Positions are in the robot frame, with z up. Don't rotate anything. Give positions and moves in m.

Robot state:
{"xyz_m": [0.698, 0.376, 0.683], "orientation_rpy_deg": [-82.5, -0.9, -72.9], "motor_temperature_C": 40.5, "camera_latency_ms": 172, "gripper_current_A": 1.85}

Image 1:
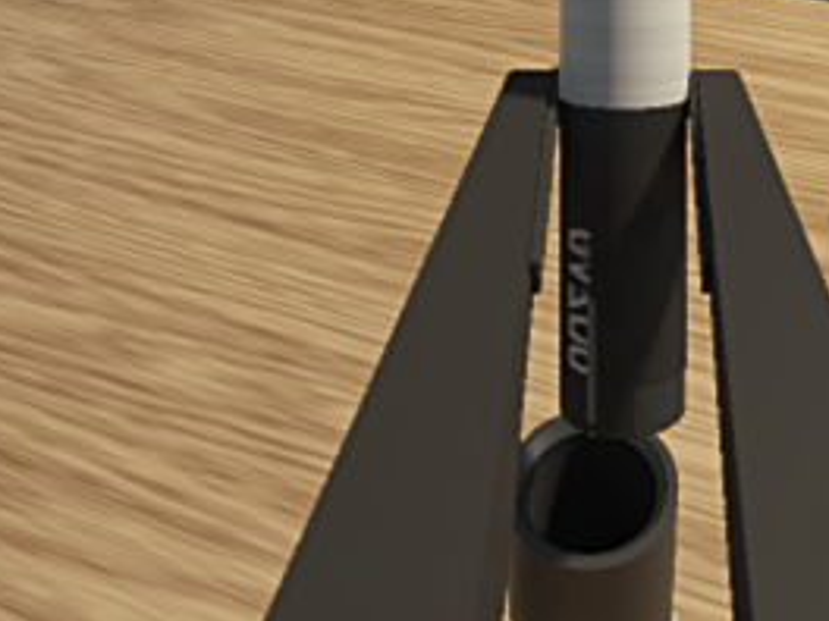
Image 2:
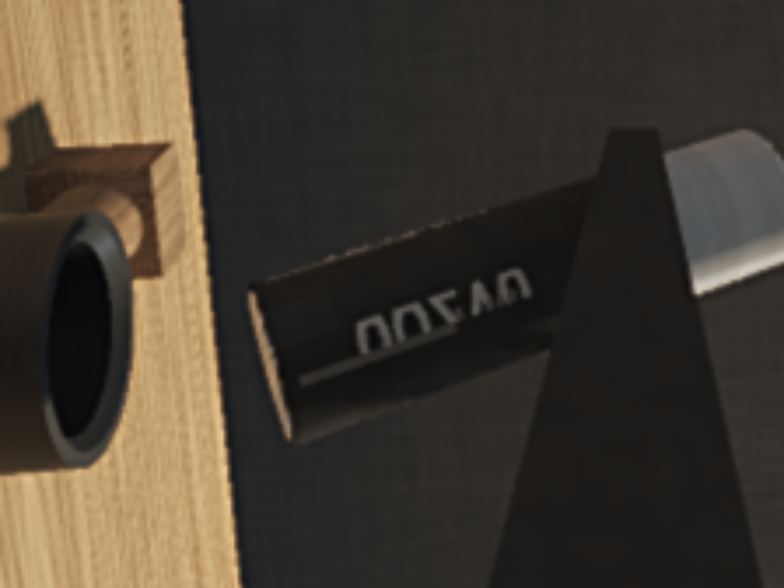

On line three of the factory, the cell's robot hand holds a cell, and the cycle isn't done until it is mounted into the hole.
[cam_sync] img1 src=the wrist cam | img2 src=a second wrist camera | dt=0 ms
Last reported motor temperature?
40.5 C
